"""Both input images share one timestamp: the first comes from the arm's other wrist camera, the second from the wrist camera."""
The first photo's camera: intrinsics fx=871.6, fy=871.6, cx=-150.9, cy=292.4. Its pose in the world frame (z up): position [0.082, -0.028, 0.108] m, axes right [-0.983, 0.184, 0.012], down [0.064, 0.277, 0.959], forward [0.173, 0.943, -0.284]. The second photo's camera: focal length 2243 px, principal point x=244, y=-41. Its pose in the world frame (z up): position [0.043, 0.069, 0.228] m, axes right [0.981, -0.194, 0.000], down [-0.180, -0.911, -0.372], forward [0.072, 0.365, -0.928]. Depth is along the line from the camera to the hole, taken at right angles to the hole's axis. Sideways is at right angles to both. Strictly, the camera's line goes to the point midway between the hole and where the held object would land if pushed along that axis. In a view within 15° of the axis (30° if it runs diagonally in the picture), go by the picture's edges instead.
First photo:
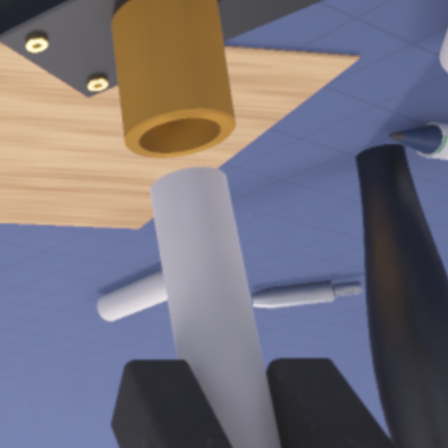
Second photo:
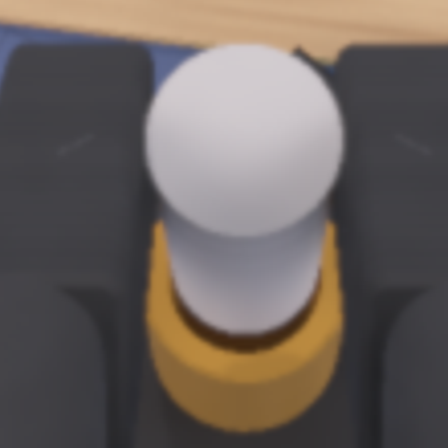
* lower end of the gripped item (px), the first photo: x=187, y=184
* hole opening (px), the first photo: x=179, y=136
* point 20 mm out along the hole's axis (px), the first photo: x=194, y=248
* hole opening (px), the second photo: x=244, y=277
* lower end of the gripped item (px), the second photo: x=245, y=259
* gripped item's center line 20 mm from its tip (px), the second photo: x=244, y=216
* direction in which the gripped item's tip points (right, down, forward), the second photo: [0.00, 0.28, 0.96]
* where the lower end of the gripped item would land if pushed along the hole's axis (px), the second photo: x=245, y=286
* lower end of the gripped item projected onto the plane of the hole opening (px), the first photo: x=180, y=134

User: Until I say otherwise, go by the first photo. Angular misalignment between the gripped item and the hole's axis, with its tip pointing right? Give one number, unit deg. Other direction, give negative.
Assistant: -2

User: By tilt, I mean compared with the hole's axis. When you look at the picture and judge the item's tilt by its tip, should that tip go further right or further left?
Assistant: The tip should go further right.

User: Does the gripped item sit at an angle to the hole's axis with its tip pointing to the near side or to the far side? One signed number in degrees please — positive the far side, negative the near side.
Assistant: 5

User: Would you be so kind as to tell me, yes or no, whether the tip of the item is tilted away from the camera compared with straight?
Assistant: Yes

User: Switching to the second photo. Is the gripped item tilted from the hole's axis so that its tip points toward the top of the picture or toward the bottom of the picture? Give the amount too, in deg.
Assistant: 6 degrees up
